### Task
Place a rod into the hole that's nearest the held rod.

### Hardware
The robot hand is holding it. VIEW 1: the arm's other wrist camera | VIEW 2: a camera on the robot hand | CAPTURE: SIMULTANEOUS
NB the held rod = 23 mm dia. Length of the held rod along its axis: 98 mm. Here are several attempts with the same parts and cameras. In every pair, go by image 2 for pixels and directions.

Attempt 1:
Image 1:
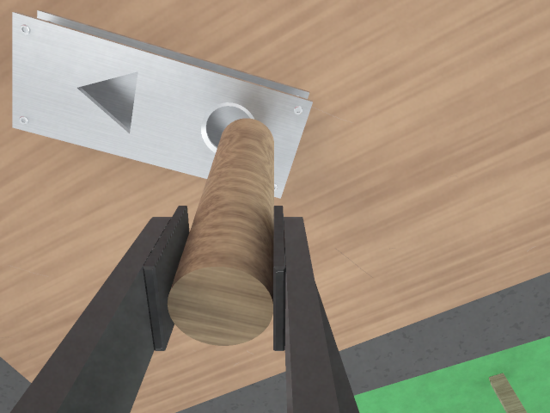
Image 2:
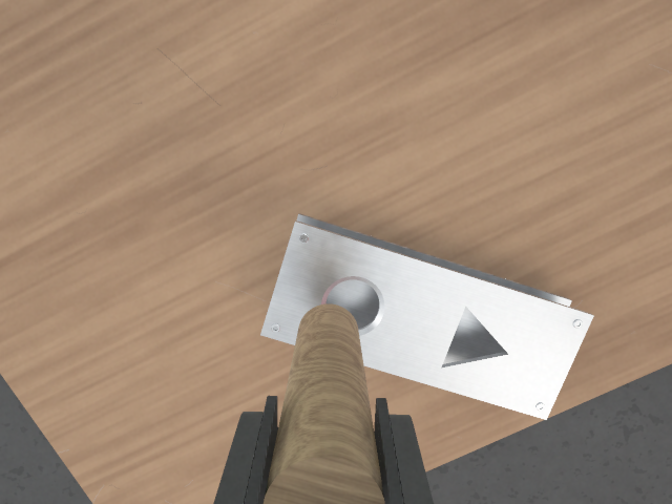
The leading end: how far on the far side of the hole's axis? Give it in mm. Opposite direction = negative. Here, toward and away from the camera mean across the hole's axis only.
1
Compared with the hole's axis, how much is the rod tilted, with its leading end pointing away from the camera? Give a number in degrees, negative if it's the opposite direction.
2.2

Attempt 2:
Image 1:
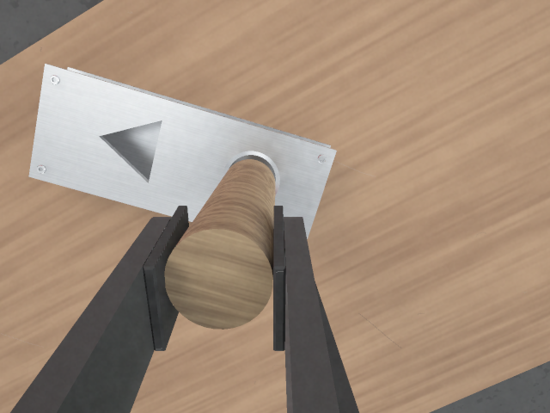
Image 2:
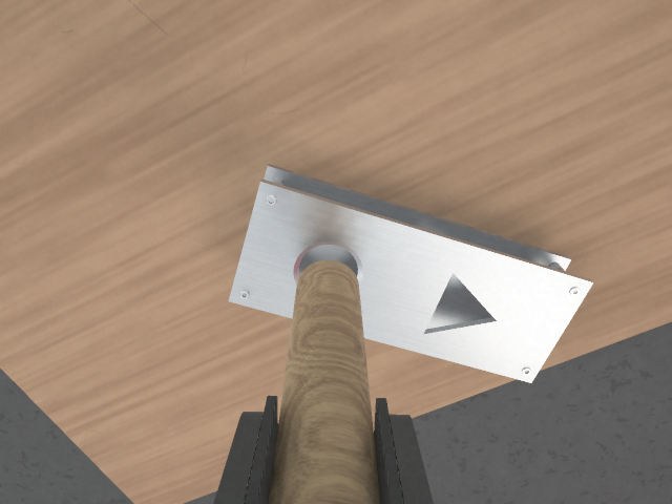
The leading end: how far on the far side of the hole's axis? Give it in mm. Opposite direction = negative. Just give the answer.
0
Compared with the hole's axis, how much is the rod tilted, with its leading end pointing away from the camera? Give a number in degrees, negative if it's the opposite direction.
0.1

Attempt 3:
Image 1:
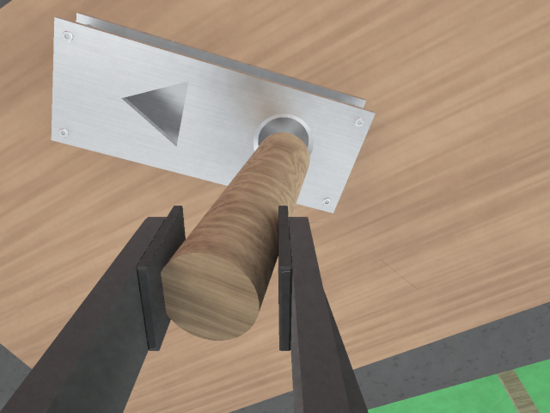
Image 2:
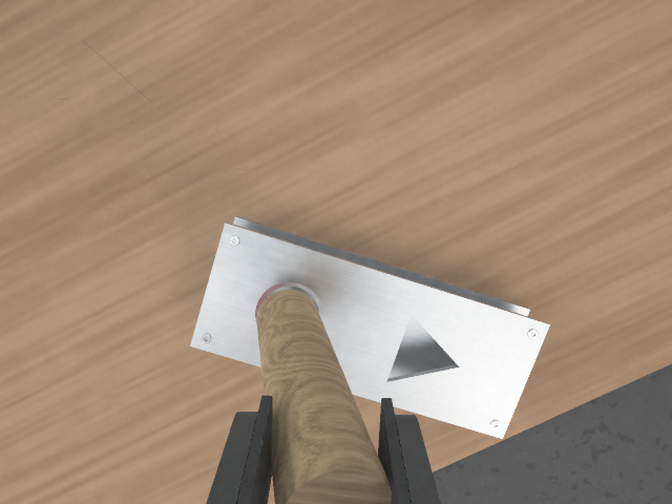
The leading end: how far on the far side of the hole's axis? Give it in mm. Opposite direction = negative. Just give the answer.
-2
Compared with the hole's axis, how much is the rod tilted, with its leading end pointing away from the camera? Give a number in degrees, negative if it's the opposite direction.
-1.9

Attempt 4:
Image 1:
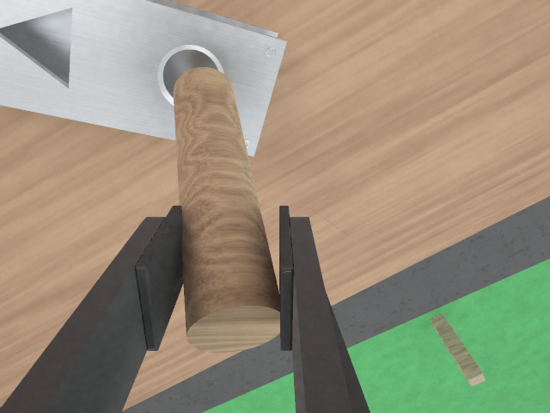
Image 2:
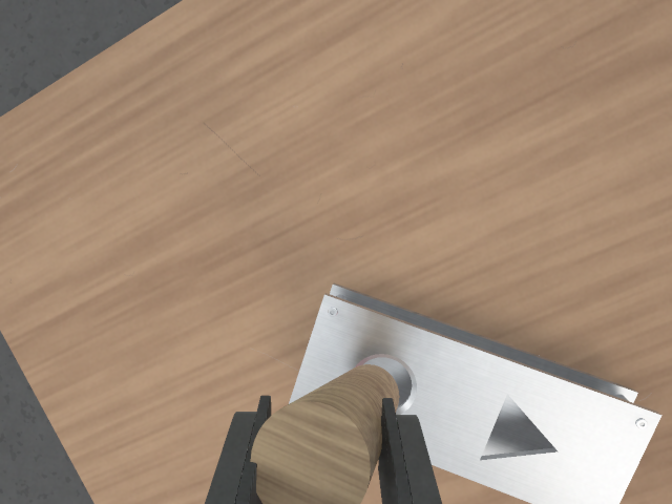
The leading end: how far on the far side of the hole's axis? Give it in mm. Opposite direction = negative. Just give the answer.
-1
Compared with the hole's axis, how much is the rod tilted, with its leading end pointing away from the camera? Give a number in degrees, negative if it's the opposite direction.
15.9

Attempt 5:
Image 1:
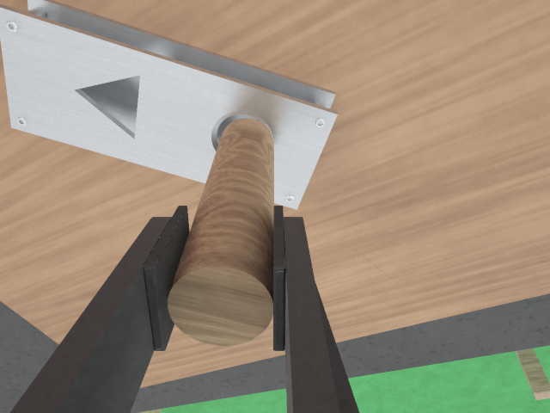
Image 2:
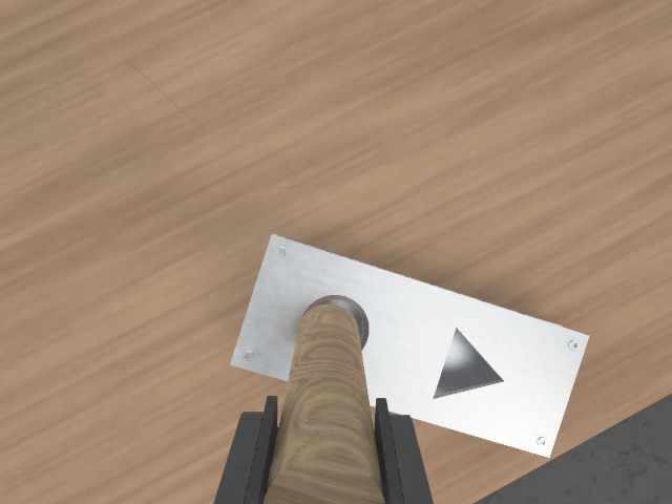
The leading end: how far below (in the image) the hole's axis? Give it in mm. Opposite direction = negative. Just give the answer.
0
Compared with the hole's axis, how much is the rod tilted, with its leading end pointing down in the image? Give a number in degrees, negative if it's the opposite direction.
-8.0

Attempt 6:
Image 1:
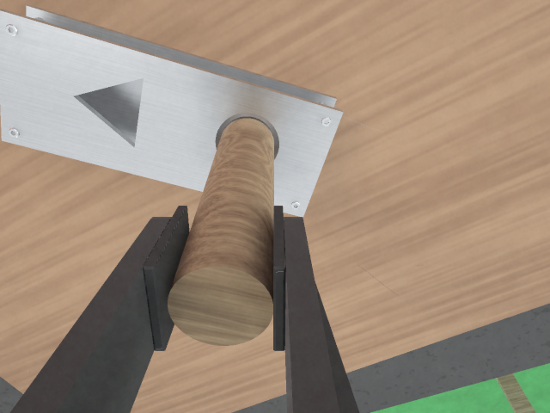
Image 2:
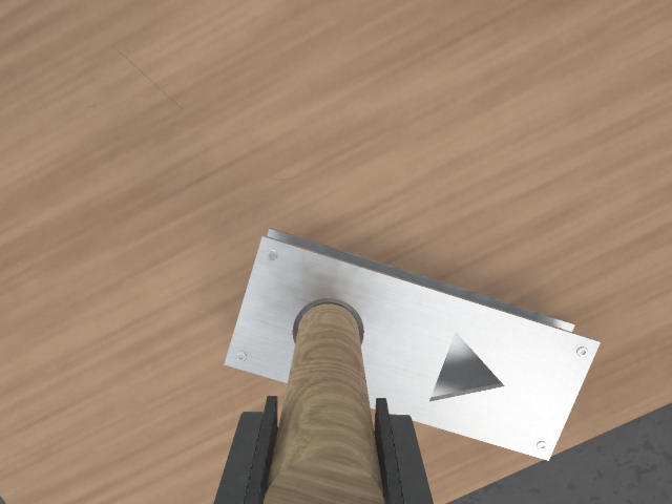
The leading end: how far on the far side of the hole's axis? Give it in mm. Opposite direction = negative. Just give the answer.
0
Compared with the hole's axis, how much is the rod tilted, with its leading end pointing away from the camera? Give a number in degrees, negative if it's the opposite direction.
0.0
